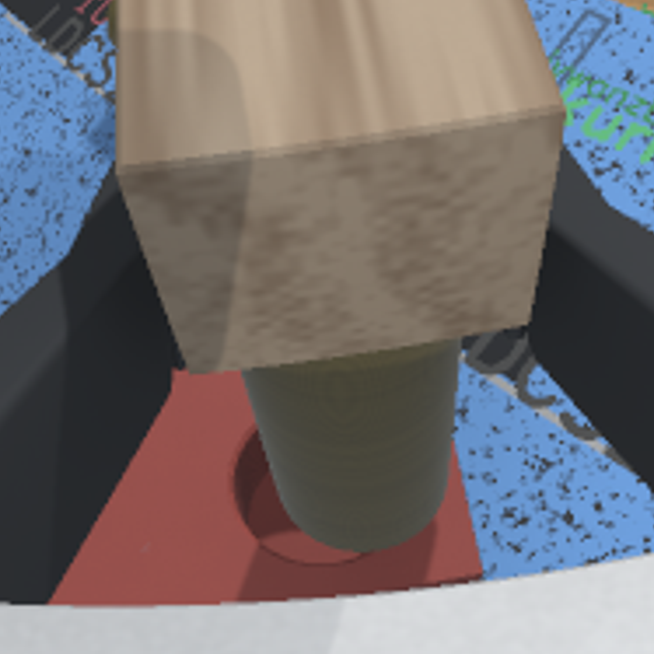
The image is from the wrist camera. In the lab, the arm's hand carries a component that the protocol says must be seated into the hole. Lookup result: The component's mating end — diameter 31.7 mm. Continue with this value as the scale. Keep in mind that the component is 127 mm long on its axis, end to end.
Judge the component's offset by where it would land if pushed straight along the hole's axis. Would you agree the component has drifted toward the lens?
Yes
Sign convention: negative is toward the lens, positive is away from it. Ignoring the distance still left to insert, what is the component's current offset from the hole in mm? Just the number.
-3.3
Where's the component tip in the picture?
(362, 472)
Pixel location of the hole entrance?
(321, 479)
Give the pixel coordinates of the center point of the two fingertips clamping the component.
(337, 216)
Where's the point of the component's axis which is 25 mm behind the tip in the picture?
(357, 423)
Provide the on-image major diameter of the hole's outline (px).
179
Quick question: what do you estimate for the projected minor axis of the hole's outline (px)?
160
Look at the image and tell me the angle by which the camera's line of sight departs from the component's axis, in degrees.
20
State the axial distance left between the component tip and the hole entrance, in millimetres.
9.8
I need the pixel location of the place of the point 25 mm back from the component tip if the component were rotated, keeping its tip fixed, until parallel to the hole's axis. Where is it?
(357, 423)
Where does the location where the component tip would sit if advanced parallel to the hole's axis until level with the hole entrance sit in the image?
(363, 489)
